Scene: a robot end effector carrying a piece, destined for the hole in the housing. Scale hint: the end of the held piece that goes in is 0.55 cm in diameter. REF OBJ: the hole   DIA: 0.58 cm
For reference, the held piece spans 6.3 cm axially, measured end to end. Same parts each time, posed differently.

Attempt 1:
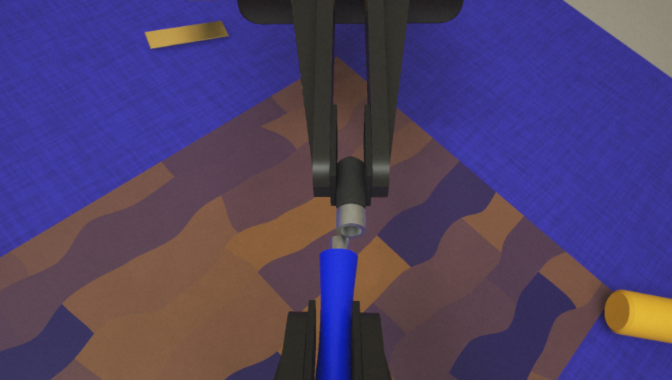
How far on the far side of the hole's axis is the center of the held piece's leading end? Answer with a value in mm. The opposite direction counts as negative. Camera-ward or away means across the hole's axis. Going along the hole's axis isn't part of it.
+2.5

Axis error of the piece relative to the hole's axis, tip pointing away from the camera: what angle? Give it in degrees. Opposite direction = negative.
-2

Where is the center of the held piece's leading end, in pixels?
(339, 239)

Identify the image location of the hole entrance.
(350, 231)

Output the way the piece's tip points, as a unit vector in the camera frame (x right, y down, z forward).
[0.04, -0.85, 0.53]

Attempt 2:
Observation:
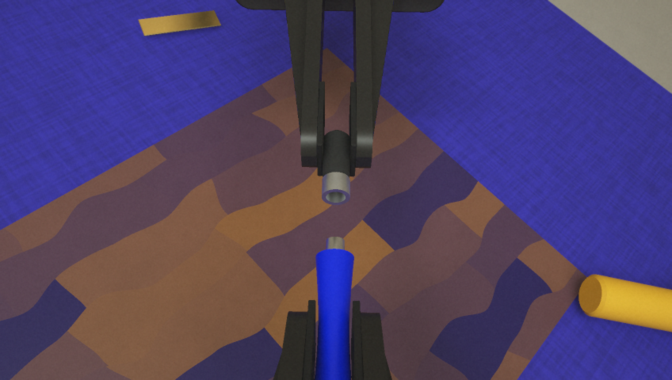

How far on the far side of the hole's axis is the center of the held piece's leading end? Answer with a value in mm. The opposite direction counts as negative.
0.0

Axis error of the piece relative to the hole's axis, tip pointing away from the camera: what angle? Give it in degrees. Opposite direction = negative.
0

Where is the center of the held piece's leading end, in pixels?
(335, 241)

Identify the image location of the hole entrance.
(335, 197)

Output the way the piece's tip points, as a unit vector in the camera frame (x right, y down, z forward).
[0.01, -0.82, 0.57]

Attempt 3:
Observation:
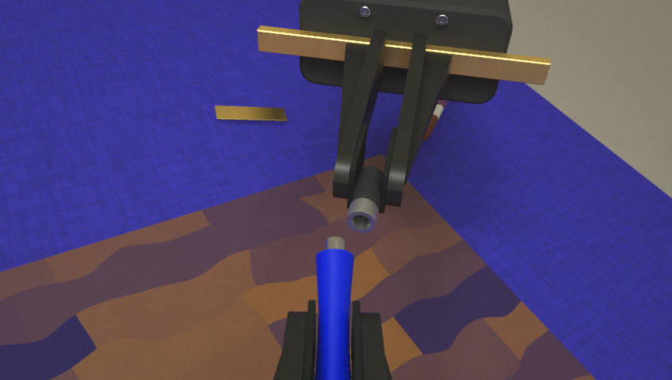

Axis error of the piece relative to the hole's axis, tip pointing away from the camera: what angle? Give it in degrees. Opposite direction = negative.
-14

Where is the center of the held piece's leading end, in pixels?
(335, 241)

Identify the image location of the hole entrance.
(360, 222)

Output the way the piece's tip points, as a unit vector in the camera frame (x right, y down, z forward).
[0.01, -0.82, 0.57]

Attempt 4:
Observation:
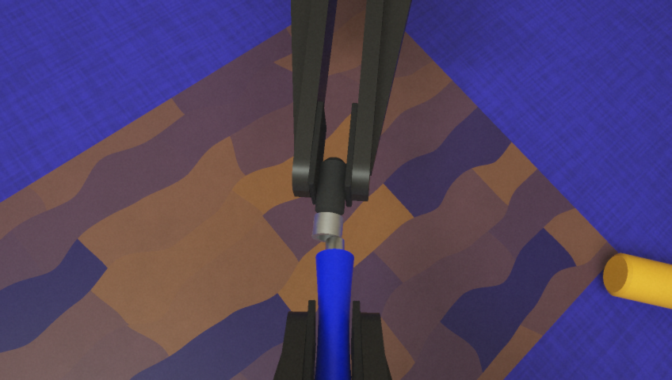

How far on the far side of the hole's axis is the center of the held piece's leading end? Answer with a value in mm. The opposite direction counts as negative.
-0.2

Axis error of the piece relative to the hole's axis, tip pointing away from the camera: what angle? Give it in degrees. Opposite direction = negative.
+12

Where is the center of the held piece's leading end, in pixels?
(335, 241)

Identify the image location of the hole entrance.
(326, 238)

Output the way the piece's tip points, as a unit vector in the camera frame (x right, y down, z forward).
[0.01, -0.82, 0.57]

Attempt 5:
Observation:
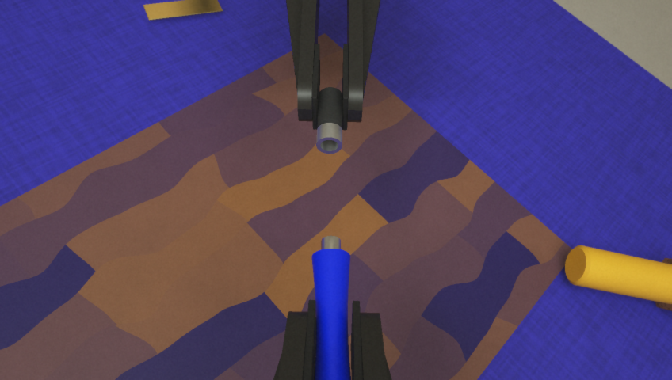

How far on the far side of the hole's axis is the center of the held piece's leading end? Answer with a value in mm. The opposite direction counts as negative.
-3.7

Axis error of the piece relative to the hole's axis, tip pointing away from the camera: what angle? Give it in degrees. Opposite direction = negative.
-2

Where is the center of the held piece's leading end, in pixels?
(330, 240)

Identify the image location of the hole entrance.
(329, 145)

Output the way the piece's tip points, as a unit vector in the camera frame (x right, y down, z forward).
[-0.02, -0.84, 0.54]
